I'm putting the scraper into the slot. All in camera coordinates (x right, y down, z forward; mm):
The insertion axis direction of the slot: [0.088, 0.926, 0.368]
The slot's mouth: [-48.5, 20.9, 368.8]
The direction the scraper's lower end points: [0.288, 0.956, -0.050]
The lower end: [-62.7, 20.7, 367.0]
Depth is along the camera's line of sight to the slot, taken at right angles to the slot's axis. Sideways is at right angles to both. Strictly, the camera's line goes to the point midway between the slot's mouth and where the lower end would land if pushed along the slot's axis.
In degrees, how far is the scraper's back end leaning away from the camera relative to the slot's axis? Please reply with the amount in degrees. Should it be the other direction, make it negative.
26

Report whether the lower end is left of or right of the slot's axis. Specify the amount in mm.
14.1 mm left

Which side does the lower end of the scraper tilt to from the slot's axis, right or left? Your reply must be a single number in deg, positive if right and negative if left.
7
